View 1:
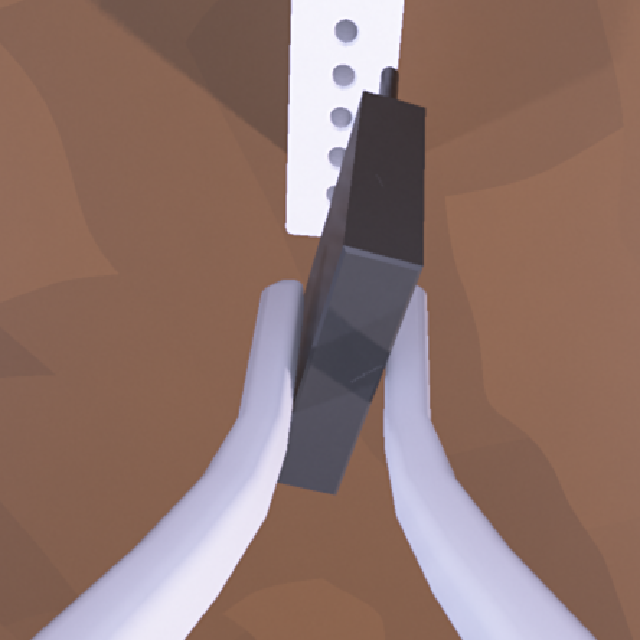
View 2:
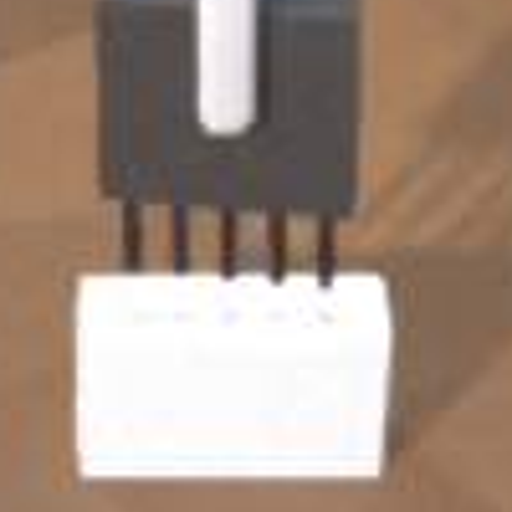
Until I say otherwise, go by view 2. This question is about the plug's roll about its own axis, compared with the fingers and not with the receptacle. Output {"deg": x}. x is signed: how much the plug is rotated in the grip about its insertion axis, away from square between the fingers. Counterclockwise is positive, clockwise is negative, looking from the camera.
{"deg": -17}
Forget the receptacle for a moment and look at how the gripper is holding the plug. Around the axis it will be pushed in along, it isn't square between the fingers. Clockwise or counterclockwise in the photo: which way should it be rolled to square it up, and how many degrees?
counterclockwise, 17 degrees
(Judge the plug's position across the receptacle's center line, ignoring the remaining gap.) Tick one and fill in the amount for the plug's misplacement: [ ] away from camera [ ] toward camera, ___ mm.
Toward camera, 3.2 mm
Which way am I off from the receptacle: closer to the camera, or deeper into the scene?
Closer to the camera.
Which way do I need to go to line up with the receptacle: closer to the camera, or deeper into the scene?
Deeper into the scene.
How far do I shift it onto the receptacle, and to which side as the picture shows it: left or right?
0.7 mm to the right
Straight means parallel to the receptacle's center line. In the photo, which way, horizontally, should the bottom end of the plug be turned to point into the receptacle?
Left
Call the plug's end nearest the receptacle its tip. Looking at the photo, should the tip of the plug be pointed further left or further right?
It should be pointed further left.
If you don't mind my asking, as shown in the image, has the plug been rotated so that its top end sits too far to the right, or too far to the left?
Its top end sits 2° too far to the left.
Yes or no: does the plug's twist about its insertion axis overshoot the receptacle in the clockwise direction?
Yes
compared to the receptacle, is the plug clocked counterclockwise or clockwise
clockwise
